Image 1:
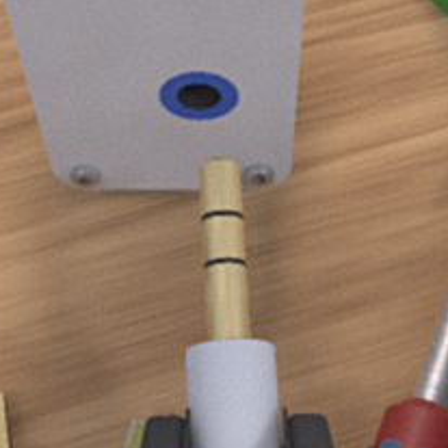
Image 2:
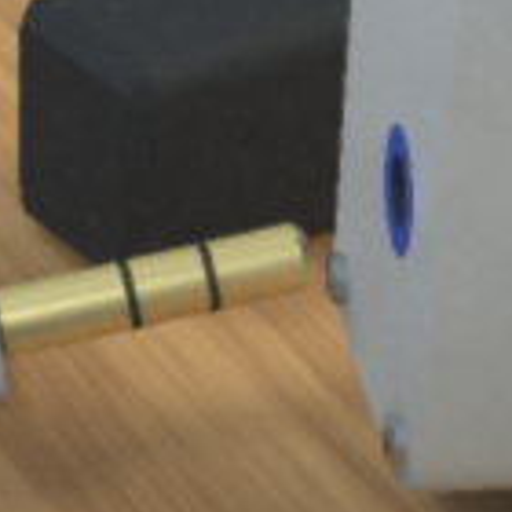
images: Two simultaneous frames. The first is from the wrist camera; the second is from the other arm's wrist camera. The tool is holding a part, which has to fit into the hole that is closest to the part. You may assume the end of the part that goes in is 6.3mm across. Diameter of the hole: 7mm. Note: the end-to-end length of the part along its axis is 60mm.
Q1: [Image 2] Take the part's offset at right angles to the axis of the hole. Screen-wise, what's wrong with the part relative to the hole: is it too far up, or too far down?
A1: It's too far down on the screen.
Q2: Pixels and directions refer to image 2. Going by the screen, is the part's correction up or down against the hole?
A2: The correction is up on the screen.
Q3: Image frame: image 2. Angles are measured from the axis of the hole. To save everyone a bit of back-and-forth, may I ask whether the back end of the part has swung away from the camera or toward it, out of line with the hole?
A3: Away
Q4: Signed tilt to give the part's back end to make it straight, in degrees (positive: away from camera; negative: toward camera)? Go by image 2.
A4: -3°
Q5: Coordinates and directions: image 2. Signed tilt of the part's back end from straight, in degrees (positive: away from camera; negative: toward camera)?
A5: +3°
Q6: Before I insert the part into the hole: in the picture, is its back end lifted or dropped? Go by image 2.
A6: Dropped
